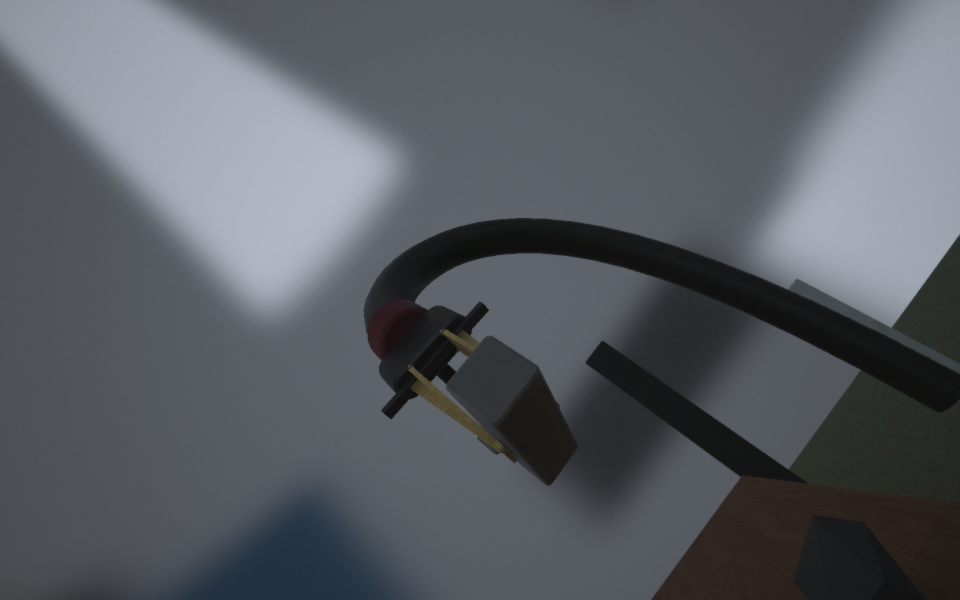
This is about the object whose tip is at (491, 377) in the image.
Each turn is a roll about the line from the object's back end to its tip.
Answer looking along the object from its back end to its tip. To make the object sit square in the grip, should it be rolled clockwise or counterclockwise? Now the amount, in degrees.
3 deg counterclockwise
